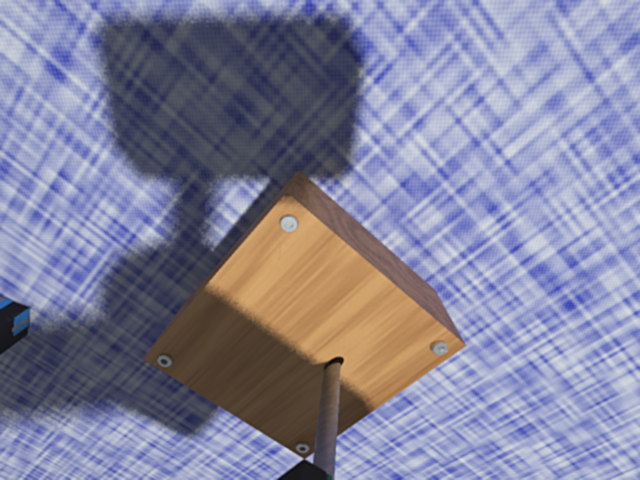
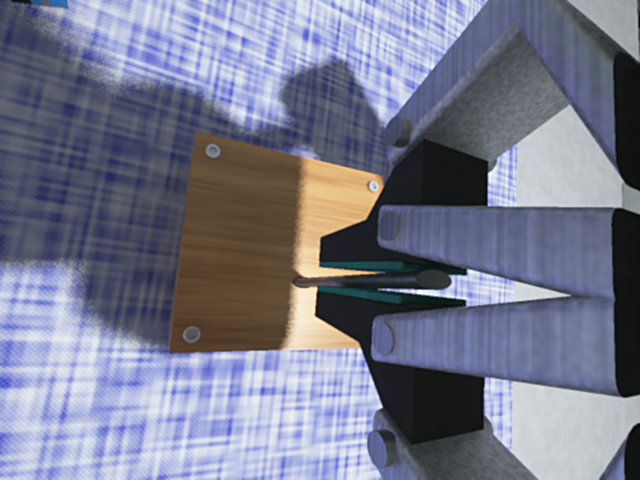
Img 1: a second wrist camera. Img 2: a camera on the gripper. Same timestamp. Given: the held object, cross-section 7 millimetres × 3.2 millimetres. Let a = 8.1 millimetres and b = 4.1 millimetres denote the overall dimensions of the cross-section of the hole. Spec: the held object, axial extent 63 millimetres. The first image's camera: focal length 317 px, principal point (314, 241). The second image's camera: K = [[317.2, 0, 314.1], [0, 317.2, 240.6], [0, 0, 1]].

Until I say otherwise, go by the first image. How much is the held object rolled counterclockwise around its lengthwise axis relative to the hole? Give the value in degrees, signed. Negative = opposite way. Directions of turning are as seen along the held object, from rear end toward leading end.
0

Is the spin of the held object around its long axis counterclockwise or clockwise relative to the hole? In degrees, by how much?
0°

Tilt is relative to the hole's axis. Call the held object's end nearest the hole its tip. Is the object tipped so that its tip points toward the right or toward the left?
Its tip points toward the right.

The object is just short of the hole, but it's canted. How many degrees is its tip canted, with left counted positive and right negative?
-4°
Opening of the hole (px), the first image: (333, 364)
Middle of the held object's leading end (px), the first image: (332, 369)
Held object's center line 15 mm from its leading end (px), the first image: (328, 414)
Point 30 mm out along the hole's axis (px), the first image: (334, 467)
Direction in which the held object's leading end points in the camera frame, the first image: [0.12, -0.41, 0.90]
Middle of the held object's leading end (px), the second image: (303, 282)
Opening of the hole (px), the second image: (303, 282)
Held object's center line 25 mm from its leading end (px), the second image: (333, 281)
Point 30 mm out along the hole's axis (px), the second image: (347, 286)
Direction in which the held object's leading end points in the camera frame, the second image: [-0.36, 0.13, 0.93]
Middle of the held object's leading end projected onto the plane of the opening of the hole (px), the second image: (301, 282)
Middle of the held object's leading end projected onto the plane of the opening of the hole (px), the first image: (332, 365)

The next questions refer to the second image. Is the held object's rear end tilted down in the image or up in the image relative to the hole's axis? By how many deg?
2° up

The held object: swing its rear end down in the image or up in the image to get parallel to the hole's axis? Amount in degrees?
2° down
